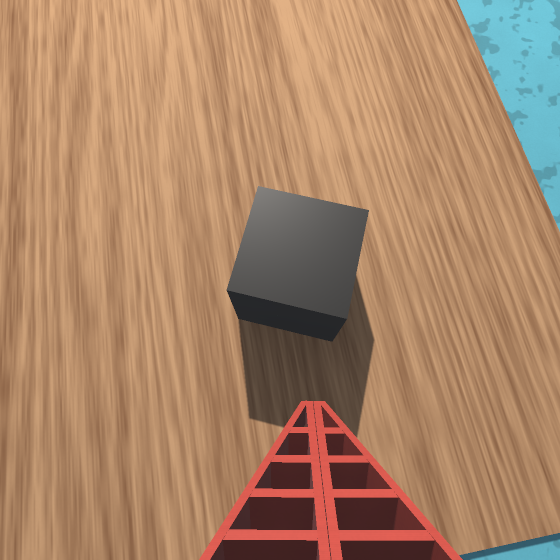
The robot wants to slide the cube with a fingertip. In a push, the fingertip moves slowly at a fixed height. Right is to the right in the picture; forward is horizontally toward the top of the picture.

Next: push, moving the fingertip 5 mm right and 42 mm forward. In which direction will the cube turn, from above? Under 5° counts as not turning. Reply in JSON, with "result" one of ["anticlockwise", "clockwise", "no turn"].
{"result": "anticlockwise"}

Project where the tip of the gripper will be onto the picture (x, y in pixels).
(322, 291)

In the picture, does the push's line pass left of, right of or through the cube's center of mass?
Right of it
